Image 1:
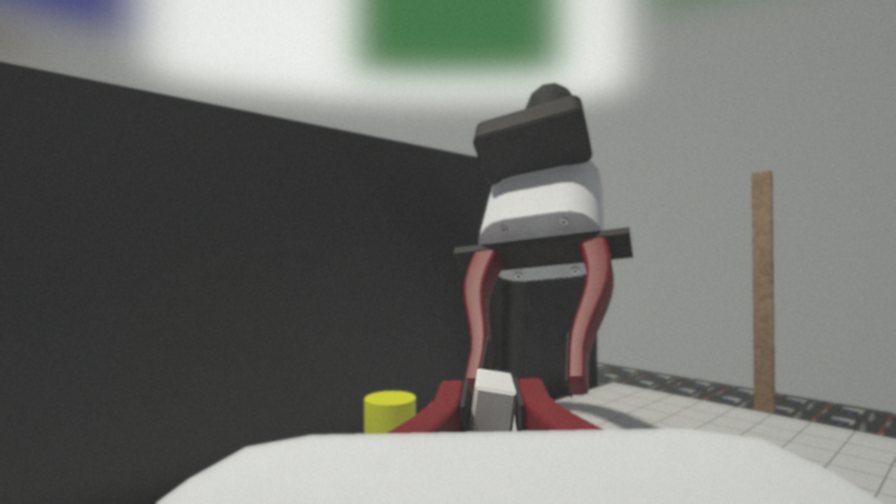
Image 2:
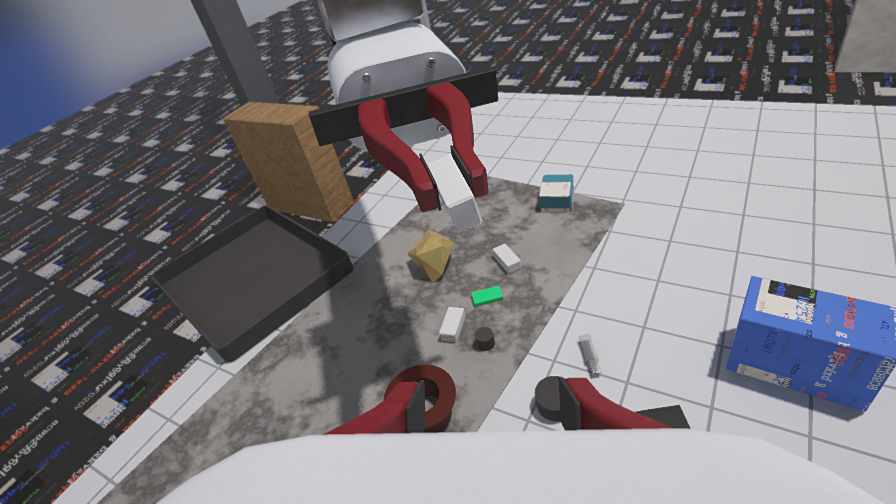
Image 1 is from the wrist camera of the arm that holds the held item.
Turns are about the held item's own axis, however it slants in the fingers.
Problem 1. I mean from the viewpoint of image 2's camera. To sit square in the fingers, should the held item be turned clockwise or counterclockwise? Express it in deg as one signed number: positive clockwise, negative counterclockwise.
+10.3

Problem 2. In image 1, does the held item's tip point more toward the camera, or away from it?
Away

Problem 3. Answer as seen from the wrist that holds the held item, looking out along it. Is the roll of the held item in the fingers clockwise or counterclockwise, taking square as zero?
Clockwise
